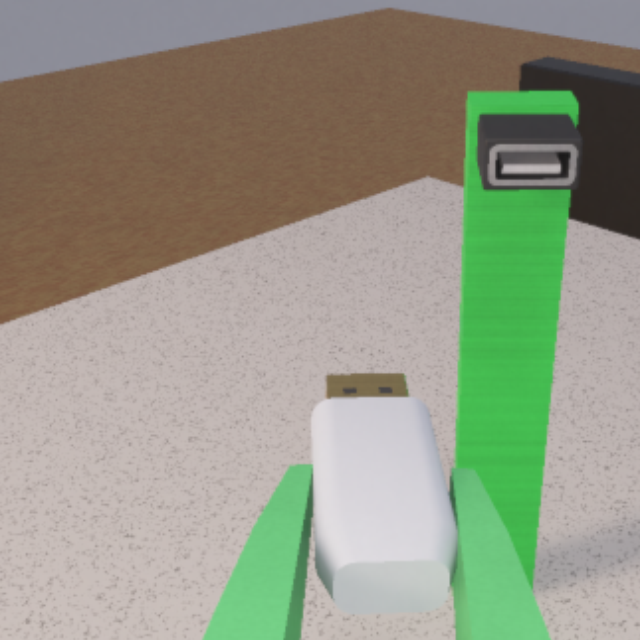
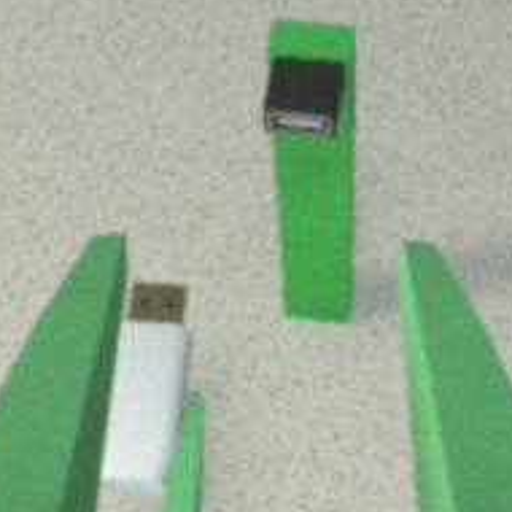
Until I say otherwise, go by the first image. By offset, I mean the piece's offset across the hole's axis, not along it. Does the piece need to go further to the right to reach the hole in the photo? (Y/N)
Y
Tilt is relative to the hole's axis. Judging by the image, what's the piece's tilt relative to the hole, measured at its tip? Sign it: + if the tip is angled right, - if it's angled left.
-5°
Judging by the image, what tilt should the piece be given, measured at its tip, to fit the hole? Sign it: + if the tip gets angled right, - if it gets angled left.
5°
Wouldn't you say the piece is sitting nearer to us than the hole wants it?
No
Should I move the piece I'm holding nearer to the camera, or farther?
I should move it nearer.
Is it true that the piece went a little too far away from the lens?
Yes
